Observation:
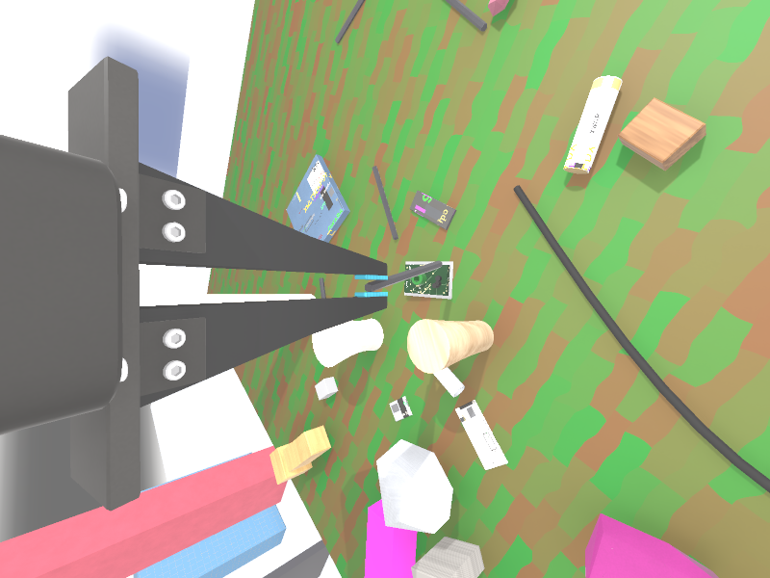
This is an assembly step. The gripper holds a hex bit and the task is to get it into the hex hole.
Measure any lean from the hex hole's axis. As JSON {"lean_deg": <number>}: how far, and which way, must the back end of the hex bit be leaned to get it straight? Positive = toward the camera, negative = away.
{"lean_deg": -2.3}
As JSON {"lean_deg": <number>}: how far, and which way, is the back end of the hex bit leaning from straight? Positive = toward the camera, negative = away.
{"lean_deg": 2.3}
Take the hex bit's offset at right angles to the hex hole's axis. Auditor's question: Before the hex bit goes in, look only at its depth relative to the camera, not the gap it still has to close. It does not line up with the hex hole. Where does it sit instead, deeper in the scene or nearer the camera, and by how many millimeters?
Nearer the camera, 32 mm
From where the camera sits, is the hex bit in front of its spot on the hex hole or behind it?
in front
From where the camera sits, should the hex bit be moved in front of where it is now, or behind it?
behind
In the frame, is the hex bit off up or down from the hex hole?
up
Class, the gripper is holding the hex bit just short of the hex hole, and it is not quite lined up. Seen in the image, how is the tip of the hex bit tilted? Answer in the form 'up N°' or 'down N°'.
up 12.1°
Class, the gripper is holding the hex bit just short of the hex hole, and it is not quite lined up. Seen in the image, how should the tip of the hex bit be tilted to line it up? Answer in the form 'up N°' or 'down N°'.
down 12.1°
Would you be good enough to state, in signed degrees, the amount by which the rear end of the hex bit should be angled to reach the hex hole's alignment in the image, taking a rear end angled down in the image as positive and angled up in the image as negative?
-12.1°
